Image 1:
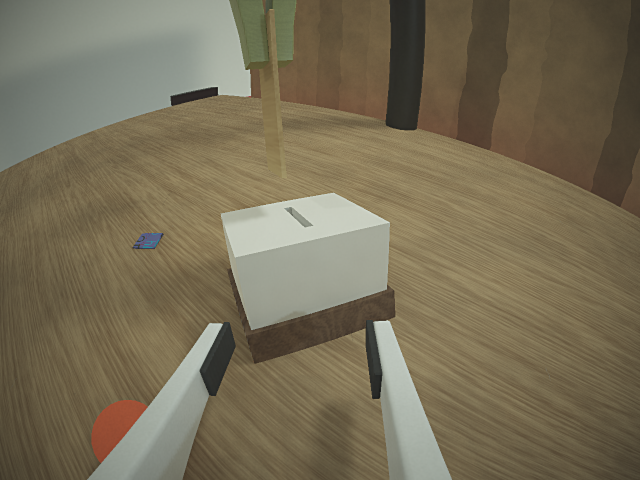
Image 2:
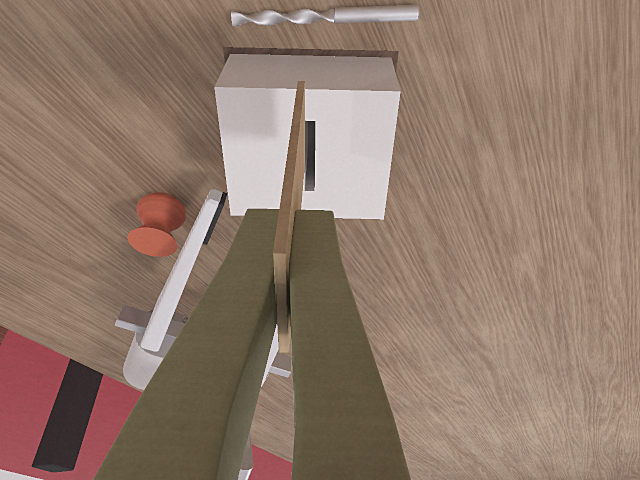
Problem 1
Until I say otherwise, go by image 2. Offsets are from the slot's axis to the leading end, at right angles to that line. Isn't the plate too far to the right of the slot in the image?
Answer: No

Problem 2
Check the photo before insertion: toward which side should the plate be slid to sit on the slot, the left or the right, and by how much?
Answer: The right, 4 mm

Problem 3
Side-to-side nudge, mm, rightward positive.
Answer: 4 mm

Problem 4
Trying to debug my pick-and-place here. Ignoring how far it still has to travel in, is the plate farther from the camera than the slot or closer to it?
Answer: Closer

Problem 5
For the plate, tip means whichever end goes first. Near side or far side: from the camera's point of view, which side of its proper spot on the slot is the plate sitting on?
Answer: Near side

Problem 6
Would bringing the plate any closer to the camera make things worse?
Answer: Yes
